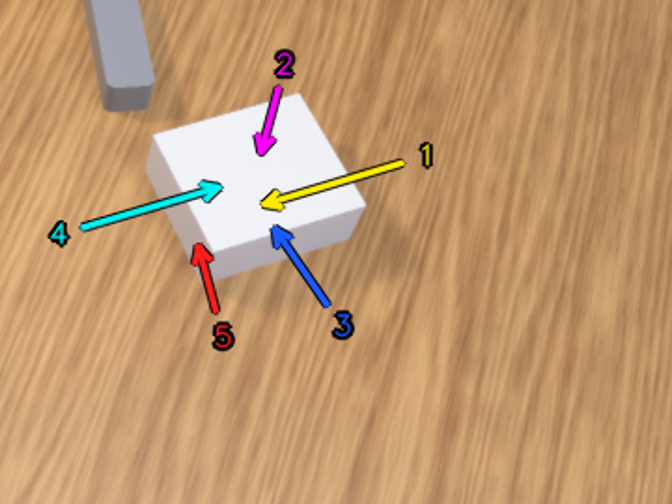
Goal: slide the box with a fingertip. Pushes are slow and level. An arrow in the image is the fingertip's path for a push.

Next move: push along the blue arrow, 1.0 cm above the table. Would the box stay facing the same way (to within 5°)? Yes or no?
Yes
